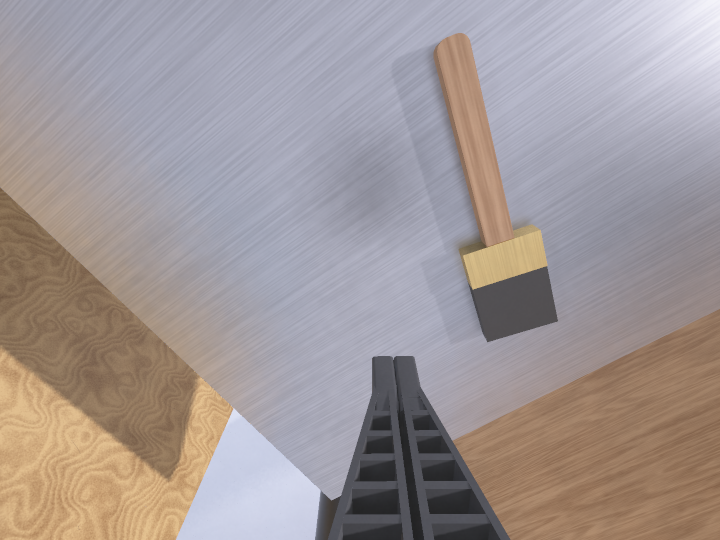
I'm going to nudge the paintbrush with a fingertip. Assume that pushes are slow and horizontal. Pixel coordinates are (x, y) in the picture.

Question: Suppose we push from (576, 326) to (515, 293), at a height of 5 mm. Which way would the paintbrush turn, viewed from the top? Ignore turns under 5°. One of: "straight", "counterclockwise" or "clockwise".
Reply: clockwise
